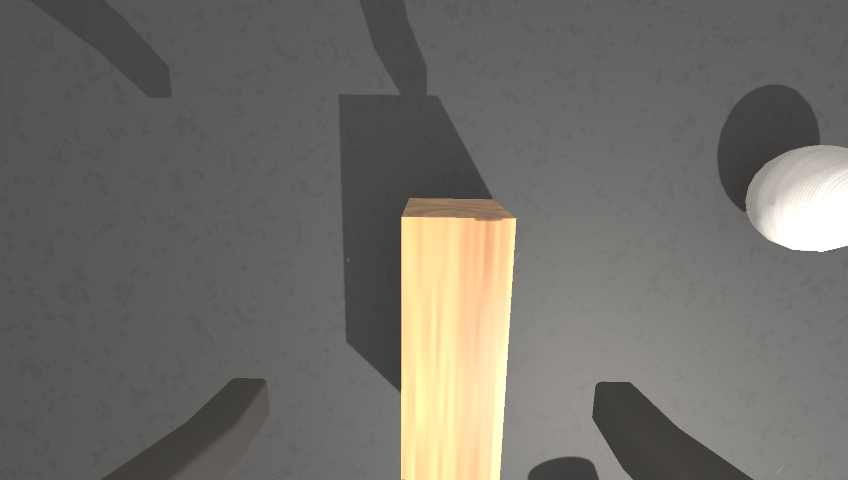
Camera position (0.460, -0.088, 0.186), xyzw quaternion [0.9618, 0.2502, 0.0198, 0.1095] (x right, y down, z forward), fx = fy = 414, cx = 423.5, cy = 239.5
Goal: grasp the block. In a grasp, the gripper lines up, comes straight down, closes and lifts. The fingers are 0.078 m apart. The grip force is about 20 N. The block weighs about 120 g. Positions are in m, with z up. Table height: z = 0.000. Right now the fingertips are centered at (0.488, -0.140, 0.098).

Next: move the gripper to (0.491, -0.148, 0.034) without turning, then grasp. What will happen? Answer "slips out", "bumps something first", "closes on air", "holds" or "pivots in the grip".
holds

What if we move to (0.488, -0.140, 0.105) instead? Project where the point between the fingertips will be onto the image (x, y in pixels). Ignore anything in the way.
(429, 420)

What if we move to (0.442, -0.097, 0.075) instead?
(354, 143)

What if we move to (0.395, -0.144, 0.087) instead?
(87, 221)

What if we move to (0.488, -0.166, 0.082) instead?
(385, 438)
